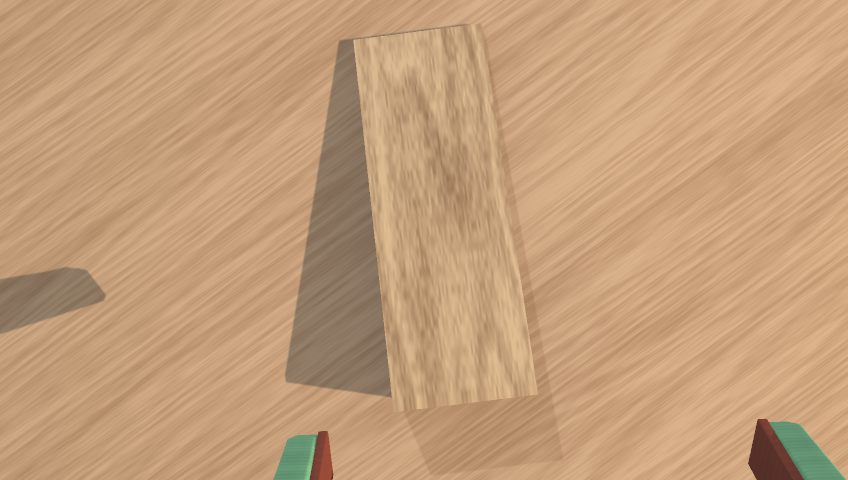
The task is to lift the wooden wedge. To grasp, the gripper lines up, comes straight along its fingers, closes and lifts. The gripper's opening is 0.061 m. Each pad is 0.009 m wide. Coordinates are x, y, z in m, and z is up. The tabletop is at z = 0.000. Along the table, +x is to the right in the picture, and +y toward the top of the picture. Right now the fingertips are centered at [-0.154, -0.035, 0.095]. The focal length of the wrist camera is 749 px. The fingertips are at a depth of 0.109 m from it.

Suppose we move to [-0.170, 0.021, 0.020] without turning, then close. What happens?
The fingers miss it, and close on air.

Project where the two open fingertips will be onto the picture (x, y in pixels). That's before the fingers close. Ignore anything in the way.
[313, 155] and [558, 147]
